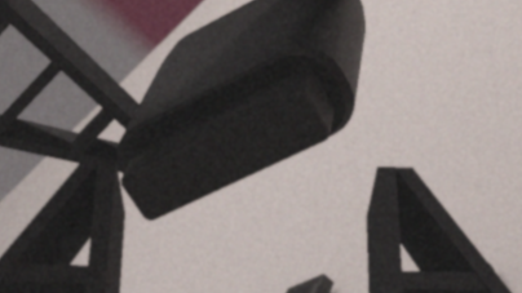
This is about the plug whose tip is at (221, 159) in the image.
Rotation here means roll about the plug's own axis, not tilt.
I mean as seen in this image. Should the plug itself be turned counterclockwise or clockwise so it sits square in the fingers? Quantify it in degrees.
Counterclockwise, 15°

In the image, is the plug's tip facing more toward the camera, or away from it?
Toward

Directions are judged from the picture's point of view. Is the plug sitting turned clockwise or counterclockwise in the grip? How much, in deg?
Clockwise, 15°

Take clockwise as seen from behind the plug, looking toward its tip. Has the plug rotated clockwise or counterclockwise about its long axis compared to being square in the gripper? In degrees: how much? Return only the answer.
Counterclockwise, 15°
